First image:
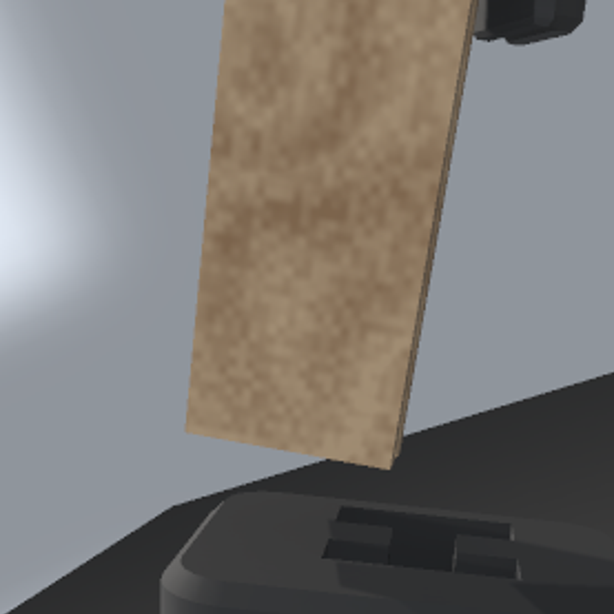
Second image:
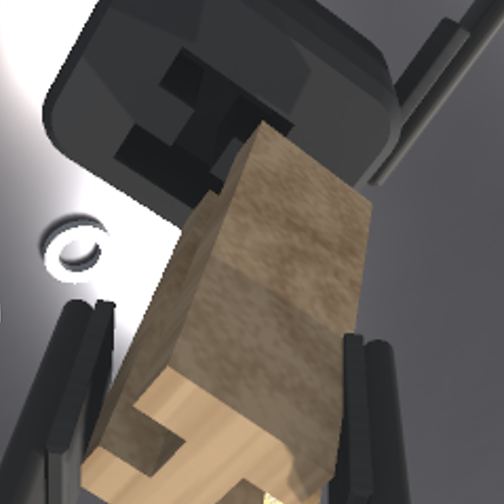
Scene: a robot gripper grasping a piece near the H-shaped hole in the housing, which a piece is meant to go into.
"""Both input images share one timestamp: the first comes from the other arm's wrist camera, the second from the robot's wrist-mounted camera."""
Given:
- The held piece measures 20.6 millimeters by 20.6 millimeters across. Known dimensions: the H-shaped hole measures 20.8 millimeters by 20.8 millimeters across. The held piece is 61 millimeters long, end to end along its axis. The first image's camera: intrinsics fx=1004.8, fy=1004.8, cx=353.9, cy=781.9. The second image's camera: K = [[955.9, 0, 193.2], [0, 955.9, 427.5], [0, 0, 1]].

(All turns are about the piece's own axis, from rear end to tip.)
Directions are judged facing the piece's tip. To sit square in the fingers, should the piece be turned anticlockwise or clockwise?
Clockwise

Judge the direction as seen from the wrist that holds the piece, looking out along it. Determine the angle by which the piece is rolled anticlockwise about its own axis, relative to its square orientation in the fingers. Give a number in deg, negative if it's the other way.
-28

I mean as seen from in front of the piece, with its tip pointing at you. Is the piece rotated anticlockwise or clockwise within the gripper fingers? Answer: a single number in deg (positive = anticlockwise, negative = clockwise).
+28
